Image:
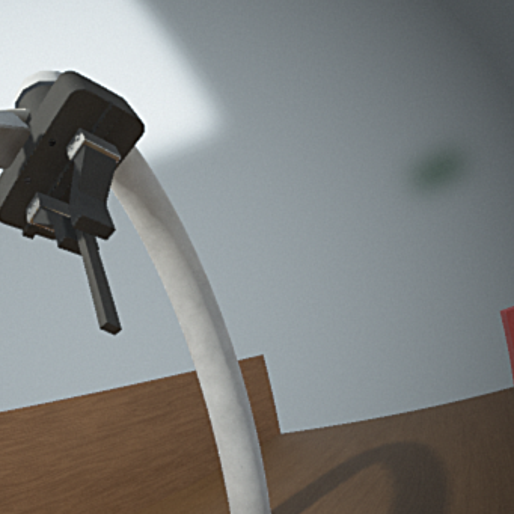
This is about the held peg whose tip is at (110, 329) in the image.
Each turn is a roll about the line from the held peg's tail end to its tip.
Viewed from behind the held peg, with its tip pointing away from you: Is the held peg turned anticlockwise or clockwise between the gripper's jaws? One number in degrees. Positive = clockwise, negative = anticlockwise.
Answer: -6
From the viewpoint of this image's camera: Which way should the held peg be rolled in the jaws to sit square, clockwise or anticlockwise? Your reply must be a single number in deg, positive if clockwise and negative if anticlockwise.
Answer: -6
